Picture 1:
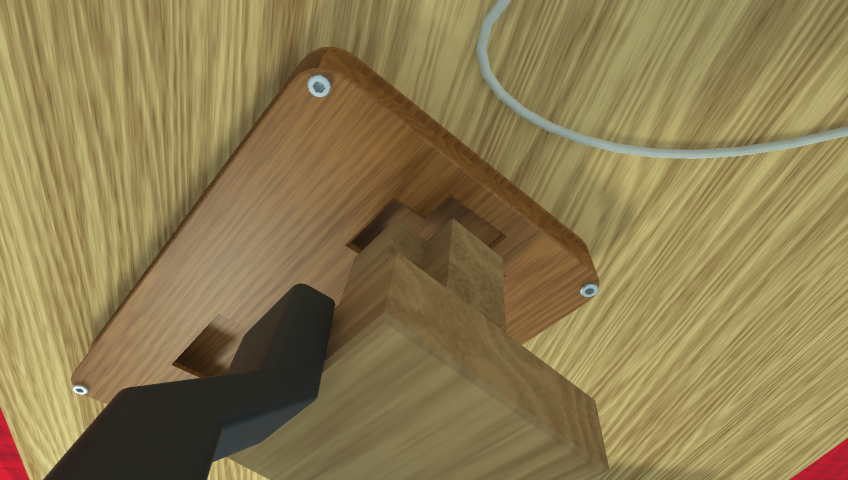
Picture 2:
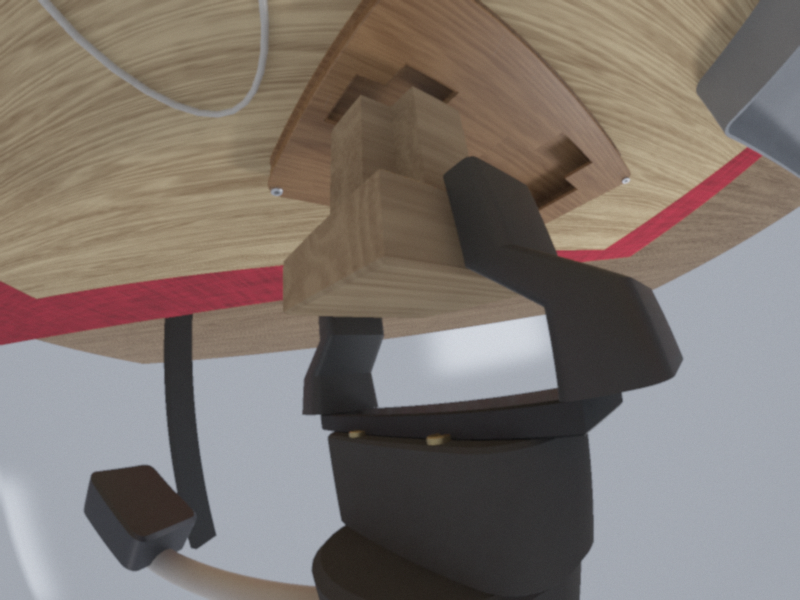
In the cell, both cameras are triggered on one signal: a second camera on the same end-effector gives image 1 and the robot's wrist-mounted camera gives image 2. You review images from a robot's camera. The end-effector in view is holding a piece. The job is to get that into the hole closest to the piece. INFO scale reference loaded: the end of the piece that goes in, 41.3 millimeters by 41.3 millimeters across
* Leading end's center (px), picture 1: (429, 278)
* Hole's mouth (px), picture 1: (427, 260)
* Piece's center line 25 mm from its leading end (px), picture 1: (420, 339)
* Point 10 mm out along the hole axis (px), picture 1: (427, 283)
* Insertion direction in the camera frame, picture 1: [0.01, -0.63, 0.78]
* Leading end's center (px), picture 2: (397, 132)
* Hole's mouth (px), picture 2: (394, 119)
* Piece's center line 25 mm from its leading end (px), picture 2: (403, 192)
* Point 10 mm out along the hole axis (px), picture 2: (397, 137)
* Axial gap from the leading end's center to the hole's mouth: 8 mm
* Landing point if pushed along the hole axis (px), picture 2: (394, 118)
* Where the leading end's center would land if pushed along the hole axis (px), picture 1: (428, 261)
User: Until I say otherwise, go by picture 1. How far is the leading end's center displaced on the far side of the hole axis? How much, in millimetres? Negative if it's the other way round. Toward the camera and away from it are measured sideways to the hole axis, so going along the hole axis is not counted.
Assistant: 0
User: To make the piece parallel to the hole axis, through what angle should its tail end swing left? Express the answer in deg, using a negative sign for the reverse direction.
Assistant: -5
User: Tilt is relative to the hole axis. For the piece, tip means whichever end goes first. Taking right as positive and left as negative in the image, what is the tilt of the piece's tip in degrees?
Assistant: 5°
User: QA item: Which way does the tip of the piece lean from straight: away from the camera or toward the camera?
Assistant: The tip leans 4° away from the camera.
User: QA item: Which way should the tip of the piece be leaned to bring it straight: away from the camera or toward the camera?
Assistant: The tip should be leaned 4° toward the camera.
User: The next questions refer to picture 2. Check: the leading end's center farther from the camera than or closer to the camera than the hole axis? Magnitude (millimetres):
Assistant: 1 mm closer
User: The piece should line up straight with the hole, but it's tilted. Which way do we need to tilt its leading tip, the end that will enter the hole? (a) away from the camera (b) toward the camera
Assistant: a
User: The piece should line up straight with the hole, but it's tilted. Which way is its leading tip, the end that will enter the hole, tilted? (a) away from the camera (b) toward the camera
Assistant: b
